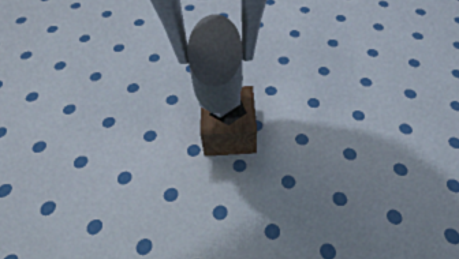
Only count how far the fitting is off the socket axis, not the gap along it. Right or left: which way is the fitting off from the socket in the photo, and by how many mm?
Left, 5.0 mm

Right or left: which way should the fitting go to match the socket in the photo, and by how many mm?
Right, 5.0 mm

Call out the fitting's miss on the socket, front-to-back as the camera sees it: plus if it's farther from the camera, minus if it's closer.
-11.9 mm

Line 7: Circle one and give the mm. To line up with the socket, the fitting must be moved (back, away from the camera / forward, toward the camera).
Back, away from the camera, 11.9 mm
